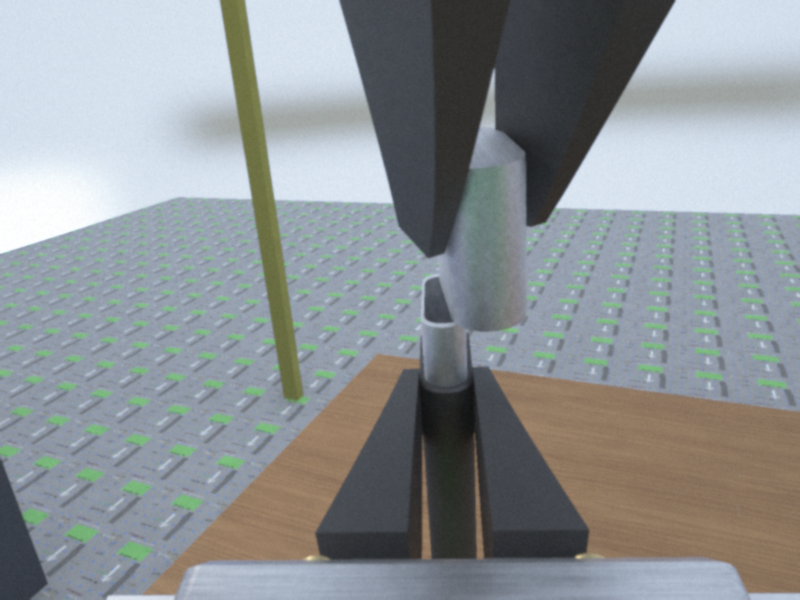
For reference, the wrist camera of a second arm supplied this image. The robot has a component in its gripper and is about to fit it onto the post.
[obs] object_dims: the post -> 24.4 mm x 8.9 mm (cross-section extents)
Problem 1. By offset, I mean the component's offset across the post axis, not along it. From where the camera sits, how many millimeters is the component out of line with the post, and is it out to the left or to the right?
7.8 mm, to the right
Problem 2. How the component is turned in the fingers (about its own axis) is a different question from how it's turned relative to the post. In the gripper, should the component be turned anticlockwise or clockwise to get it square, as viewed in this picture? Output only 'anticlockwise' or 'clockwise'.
anticlockwise
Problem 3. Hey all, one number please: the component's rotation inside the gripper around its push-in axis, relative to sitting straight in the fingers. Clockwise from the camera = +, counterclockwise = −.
22°
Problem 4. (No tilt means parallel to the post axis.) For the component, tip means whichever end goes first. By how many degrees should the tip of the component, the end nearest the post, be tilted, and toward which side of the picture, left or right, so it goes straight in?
2° to the left
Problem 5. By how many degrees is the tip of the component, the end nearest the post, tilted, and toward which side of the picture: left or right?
2° to the right
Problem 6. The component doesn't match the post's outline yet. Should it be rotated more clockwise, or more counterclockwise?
It should be rotated more clockwise.
